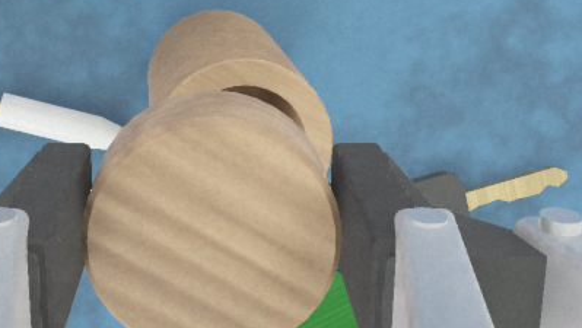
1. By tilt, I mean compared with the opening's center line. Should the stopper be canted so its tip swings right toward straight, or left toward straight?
Left

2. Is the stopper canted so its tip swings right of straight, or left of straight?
Right

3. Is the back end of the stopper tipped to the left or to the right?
left

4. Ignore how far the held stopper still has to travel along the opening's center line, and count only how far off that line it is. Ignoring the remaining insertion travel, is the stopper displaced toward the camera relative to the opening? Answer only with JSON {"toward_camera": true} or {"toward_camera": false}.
{"toward_camera": true}

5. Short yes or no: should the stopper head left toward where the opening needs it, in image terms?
No
